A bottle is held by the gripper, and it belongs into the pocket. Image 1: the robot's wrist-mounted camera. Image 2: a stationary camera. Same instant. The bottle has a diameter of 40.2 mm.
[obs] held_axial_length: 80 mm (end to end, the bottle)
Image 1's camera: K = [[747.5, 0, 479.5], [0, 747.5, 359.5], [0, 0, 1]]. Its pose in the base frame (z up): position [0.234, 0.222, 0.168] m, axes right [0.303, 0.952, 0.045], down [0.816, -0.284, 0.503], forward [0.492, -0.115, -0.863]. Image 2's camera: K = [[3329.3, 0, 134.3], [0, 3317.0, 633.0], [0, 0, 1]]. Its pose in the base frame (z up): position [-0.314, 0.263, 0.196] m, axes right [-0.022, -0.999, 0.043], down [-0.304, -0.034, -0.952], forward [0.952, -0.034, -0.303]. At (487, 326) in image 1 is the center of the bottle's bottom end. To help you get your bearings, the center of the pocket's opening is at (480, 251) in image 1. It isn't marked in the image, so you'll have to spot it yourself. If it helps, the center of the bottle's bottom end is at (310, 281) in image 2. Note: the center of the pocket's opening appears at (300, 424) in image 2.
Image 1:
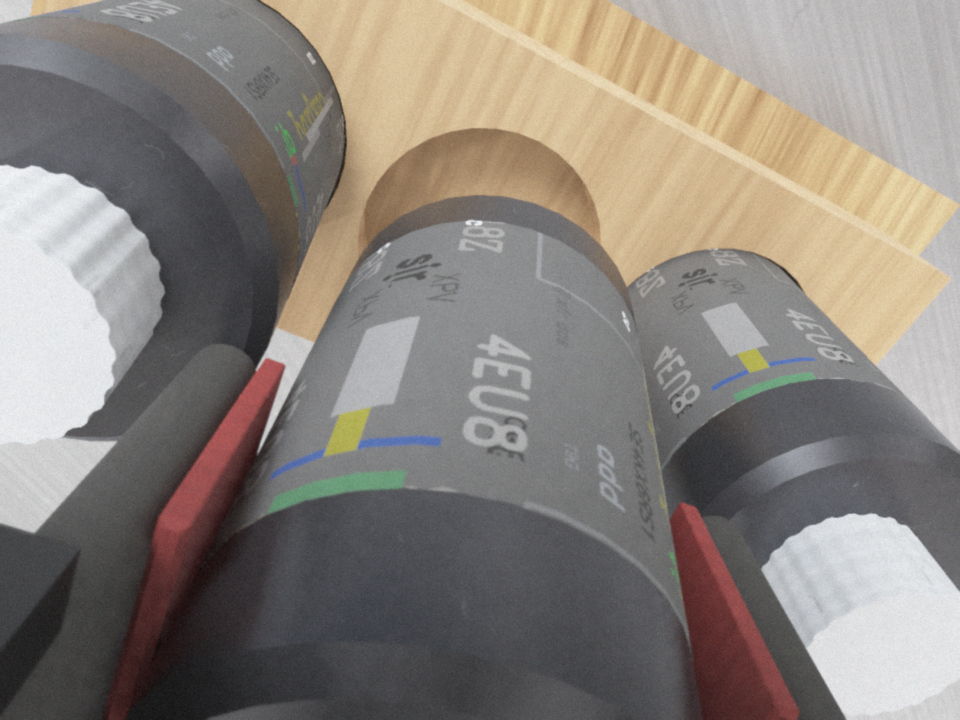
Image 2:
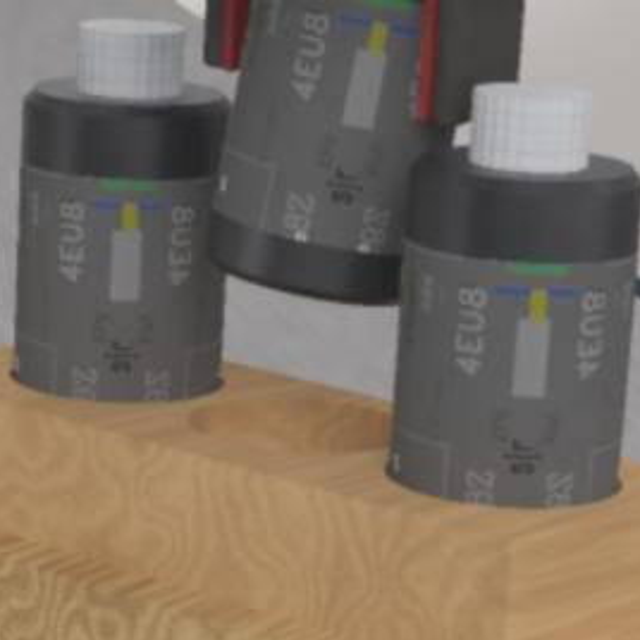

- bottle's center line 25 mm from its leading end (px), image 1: (469, 440)
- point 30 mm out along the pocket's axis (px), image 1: (490, 334)
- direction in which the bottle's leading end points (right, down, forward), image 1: [0.09, -0.55, 0.83]
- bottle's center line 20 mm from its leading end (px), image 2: (332, 173)
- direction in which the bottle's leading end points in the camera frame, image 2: [-0.18, 0.94, 0.28]
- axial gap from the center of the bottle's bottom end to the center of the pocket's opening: 27 mm
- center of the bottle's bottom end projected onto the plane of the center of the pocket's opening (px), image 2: (302, 424)
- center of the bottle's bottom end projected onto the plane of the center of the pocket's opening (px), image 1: (478, 253)
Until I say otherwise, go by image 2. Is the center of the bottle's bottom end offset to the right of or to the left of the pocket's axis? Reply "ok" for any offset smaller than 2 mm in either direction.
ok
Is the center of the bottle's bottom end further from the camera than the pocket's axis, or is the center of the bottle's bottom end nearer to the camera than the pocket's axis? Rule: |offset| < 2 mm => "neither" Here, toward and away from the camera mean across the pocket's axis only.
neither
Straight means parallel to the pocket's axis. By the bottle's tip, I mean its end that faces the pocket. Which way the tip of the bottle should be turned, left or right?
It should be turned to the right.
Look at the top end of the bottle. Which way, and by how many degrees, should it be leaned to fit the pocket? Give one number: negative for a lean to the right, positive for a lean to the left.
+8°
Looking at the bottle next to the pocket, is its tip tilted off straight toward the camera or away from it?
Its tip is tilted off toward the camera.
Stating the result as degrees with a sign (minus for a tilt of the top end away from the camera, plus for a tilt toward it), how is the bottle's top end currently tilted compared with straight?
-2°
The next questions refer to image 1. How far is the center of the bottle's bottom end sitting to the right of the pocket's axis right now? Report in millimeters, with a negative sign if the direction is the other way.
0
